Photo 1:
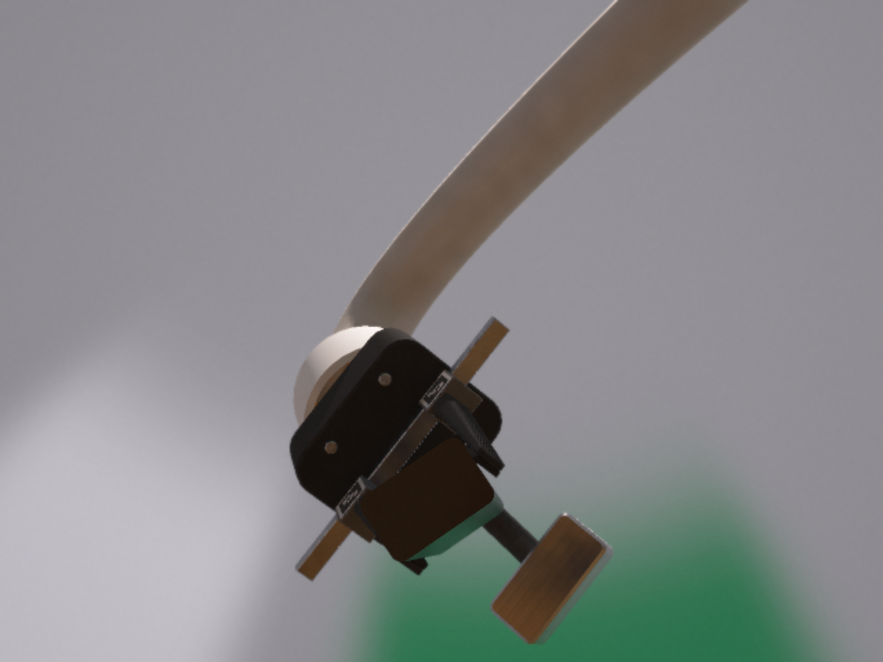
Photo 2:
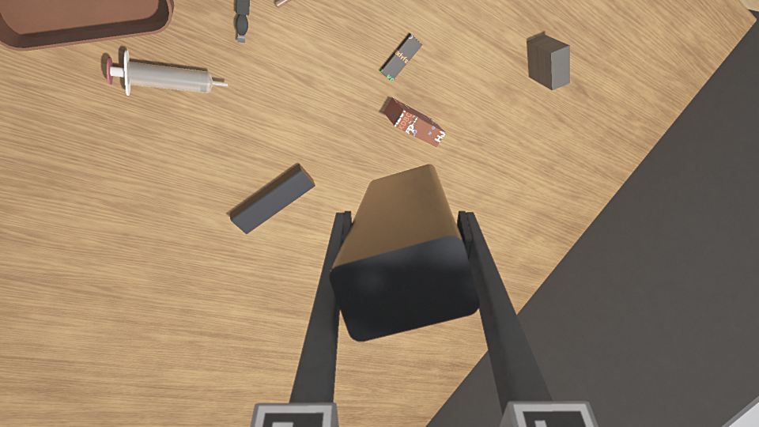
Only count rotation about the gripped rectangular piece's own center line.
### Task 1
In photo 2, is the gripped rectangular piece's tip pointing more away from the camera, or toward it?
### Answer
away

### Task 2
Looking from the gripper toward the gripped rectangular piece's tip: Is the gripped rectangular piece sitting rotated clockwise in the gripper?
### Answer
no

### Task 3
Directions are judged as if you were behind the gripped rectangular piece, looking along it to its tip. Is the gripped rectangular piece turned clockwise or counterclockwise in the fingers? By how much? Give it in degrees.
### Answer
counterclockwise, 17°

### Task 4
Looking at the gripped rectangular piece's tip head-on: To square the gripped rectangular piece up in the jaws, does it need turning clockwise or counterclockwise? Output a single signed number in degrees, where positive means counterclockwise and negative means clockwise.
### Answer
+17

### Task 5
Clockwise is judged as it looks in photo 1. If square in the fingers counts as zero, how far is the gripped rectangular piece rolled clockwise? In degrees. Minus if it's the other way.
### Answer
+17
